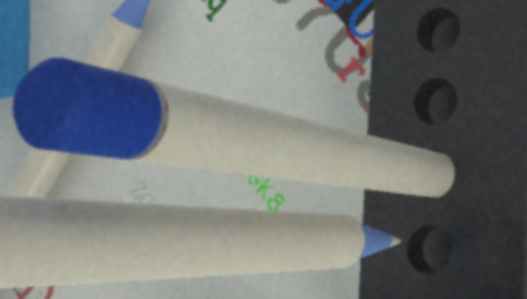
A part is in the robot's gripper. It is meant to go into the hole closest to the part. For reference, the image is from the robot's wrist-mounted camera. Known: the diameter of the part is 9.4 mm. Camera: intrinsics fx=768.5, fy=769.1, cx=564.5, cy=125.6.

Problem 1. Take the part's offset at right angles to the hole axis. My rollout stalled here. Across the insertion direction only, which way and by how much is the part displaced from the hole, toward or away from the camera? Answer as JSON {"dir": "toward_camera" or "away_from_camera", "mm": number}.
{"dir": "away_from_camera", "mm": 3.8}
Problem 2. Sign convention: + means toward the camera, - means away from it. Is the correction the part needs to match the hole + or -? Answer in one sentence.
The correction is +.
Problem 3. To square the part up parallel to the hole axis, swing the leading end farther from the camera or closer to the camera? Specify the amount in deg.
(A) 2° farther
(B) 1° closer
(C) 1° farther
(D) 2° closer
A
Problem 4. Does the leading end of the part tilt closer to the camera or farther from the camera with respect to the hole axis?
Closer
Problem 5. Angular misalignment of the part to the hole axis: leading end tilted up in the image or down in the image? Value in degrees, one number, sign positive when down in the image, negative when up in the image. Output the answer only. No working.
0
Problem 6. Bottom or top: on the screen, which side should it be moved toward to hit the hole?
bottom
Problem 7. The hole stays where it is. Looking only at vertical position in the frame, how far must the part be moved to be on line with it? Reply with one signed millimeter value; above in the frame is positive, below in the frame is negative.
-1.8 mm
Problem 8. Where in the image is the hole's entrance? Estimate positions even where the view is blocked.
(429, 249)
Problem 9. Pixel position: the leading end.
(398, 240)
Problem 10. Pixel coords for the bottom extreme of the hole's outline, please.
(428, 274)
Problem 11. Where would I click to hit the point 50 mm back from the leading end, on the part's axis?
(217, 241)
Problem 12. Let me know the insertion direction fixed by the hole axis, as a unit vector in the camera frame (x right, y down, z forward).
[0.27, 0.14, 0.95]
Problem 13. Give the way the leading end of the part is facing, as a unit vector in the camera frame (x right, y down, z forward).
[0.30, 0.14, 0.94]
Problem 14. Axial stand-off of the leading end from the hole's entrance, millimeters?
6.1 mm
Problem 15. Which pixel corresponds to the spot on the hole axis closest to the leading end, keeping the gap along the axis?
(415, 249)
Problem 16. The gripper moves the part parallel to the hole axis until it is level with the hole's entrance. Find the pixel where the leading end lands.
(412, 240)
